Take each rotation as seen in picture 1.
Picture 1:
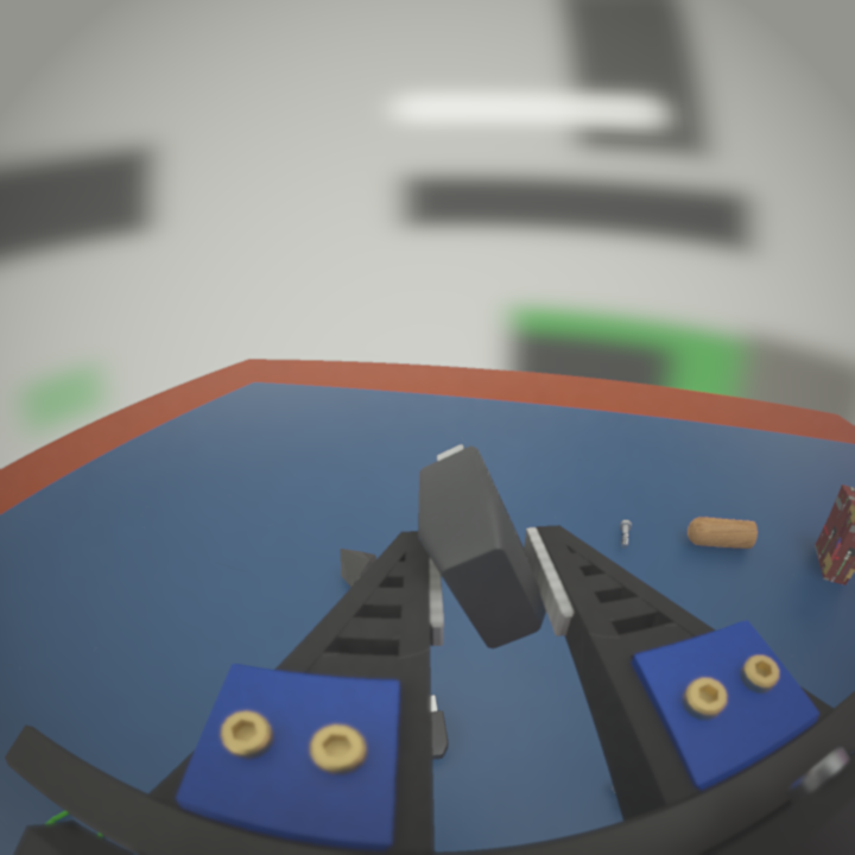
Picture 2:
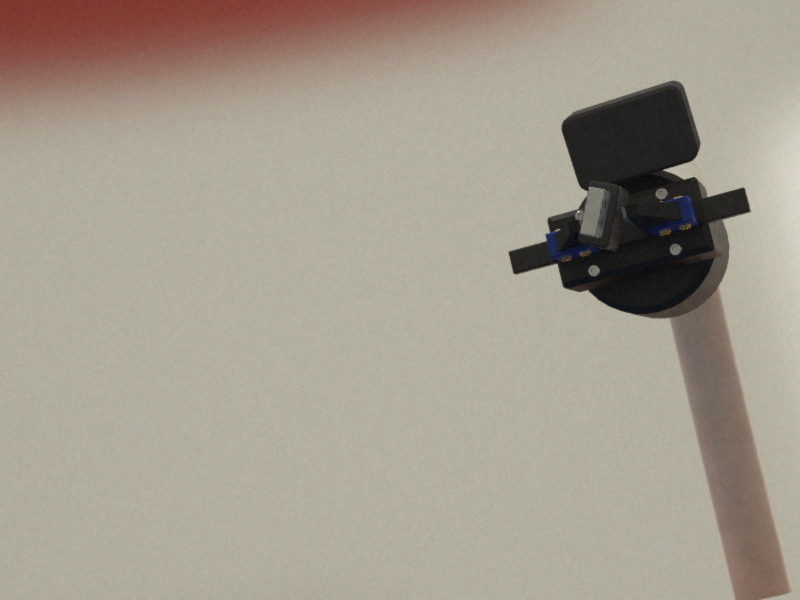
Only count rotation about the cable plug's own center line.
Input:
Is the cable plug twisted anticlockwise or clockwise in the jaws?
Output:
Anticlockwise
